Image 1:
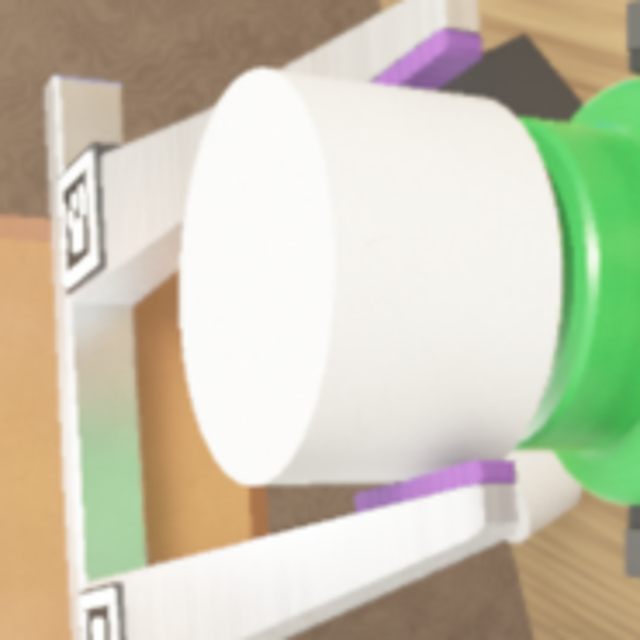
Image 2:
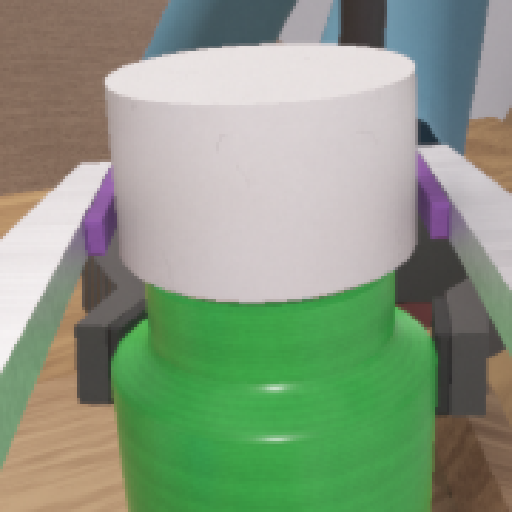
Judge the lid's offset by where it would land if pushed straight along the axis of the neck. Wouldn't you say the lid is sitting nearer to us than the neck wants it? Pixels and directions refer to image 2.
Yes
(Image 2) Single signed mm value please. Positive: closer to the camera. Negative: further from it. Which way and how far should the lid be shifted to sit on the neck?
-2.4
